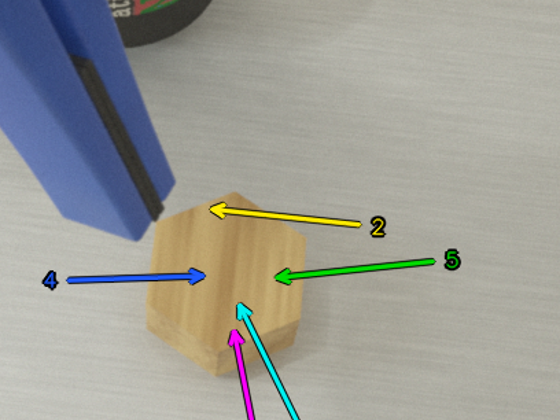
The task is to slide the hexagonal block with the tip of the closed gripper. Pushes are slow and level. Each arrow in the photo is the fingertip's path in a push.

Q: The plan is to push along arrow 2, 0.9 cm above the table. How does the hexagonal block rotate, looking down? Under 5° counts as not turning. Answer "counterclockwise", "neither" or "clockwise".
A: counterclockwise
